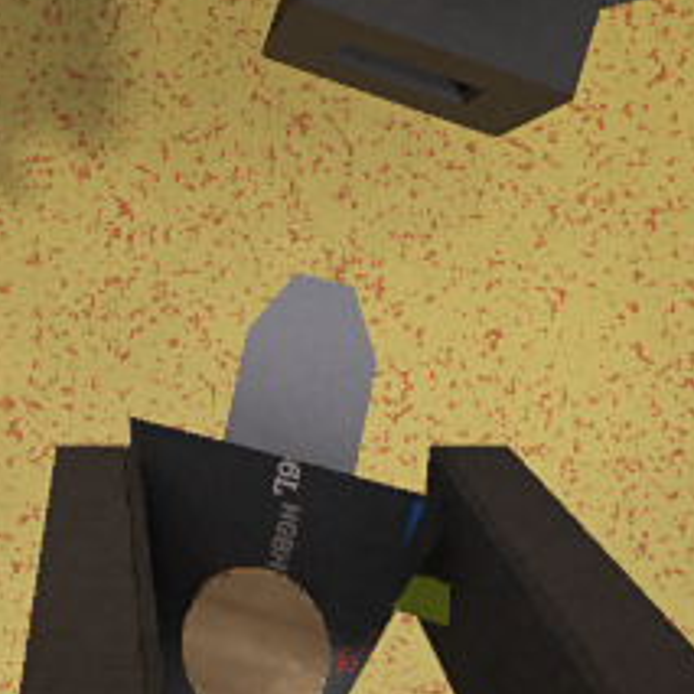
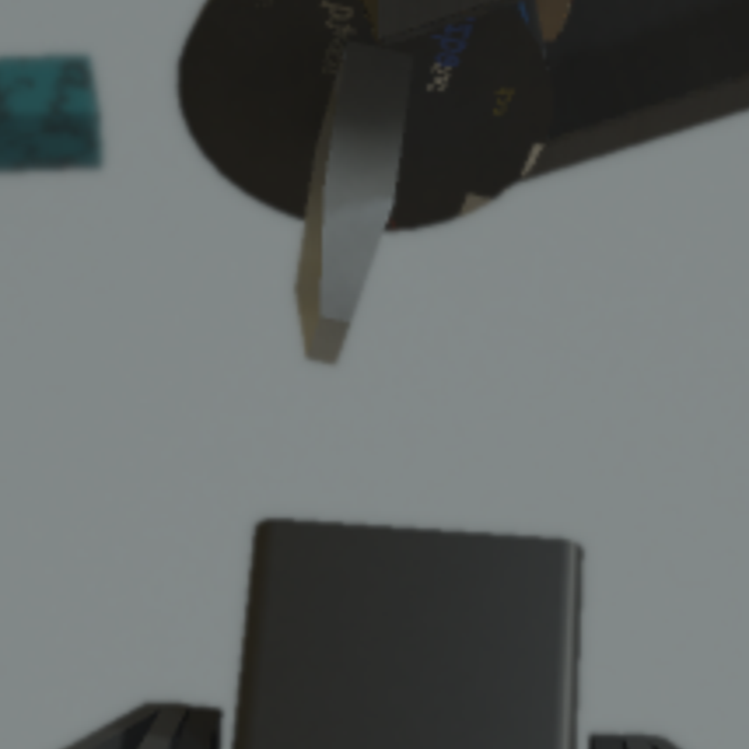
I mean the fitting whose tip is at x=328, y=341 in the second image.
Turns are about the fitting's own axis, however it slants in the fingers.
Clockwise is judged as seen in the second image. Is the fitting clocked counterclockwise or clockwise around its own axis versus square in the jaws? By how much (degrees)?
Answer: Clockwise, 8°
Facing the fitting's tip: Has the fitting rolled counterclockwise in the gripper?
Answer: No
